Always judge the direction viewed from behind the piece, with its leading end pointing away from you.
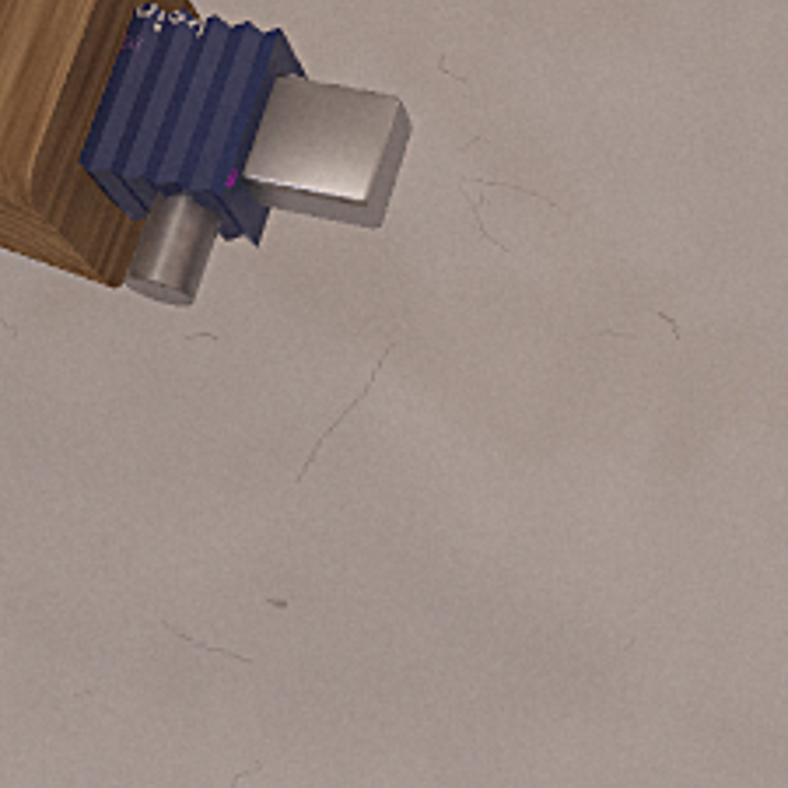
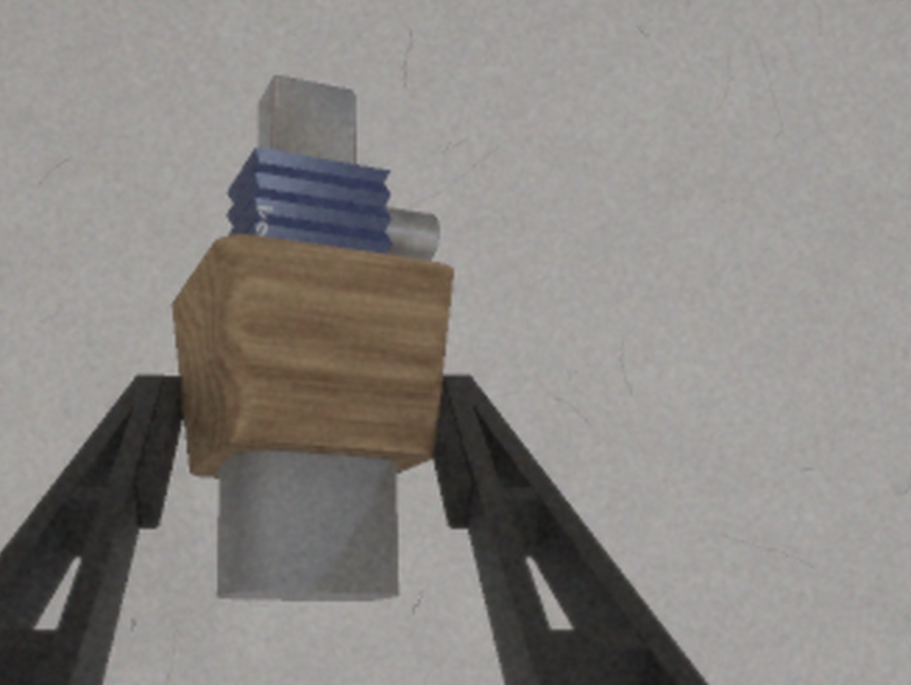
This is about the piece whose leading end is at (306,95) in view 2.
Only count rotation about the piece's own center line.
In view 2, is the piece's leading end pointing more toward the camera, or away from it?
away
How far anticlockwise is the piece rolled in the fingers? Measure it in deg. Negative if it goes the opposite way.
-20
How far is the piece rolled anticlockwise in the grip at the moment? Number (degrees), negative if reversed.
-20
